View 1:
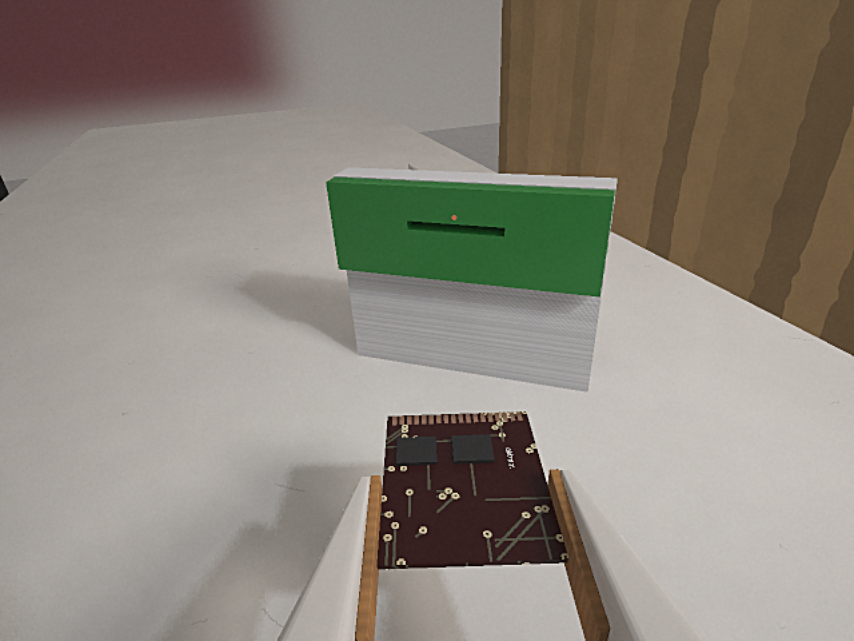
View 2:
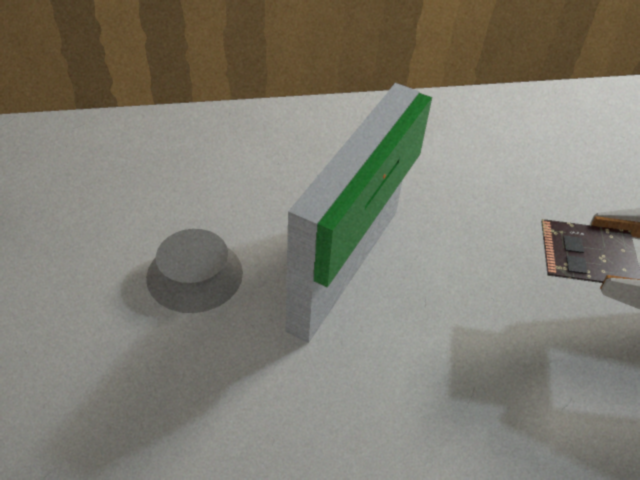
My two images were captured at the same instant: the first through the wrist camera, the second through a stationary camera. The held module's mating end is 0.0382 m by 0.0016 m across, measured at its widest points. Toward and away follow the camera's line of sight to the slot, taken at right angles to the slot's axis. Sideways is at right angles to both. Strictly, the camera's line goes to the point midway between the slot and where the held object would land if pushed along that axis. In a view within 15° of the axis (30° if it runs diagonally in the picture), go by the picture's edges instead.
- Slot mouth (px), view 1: (454, 228)
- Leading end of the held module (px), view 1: (456, 415)
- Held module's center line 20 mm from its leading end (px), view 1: (462, 469)
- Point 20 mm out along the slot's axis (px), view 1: (439, 247)
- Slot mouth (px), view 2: (382, 183)
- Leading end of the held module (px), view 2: (544, 246)
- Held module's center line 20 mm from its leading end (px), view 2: (584, 251)
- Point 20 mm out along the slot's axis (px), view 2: (420, 198)
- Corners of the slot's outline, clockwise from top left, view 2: (399, 157), (398, 163), (364, 210), (365, 205)
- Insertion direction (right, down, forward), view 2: [-0.88, -0.38, 0.29]
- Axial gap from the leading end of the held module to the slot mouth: 82.1 mm
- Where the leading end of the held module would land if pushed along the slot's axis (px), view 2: (396, 187)
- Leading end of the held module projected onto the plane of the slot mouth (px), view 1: (512, 285)
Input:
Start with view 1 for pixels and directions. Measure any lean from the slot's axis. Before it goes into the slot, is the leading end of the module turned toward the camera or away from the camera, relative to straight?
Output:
away
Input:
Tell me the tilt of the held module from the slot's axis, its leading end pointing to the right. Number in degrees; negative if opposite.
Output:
-17
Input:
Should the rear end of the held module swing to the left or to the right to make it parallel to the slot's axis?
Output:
Left
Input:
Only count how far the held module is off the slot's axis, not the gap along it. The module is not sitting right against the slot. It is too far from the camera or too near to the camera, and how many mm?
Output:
Too far from the camera, by 8.6 mm.
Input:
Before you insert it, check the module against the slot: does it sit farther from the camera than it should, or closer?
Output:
Farther
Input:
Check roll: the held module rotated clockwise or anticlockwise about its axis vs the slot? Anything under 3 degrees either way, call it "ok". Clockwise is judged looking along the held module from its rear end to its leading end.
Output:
ok
